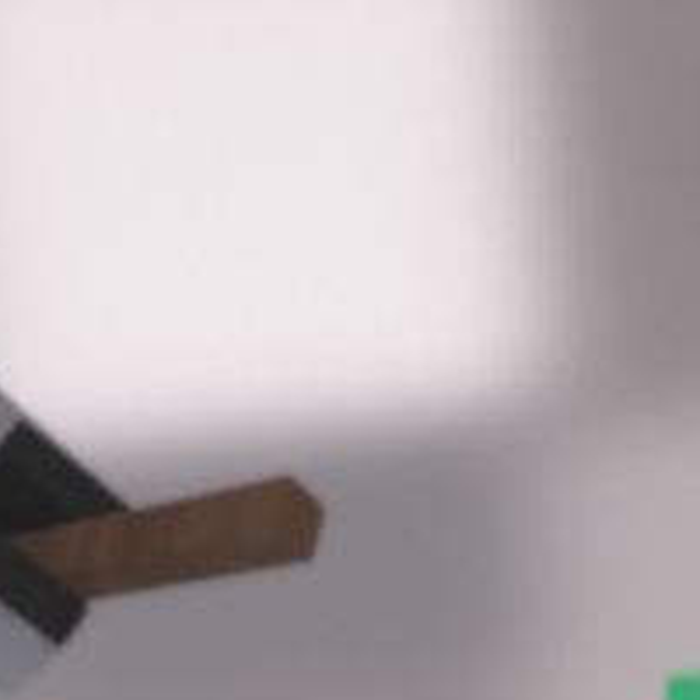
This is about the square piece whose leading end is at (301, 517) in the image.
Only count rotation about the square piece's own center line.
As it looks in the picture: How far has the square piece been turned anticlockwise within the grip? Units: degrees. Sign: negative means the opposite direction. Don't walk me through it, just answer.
18
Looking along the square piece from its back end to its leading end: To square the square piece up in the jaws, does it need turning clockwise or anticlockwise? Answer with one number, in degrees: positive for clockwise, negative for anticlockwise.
-18
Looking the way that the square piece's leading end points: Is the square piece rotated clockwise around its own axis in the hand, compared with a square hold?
yes
